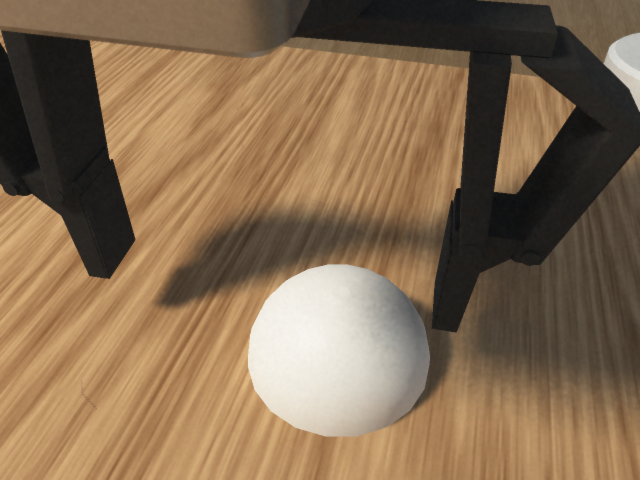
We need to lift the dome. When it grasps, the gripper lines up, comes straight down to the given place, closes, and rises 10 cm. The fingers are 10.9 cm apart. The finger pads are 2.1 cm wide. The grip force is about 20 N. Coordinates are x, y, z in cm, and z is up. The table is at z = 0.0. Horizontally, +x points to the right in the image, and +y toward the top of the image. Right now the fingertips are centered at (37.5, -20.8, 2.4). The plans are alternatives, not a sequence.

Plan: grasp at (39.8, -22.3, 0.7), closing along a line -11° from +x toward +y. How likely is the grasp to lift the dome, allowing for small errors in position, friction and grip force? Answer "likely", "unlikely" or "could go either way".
likely

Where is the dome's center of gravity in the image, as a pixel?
(339, 332)

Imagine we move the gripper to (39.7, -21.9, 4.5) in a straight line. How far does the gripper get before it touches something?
All the way

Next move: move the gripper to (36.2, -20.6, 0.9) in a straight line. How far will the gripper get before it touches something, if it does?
About 0.7 cm
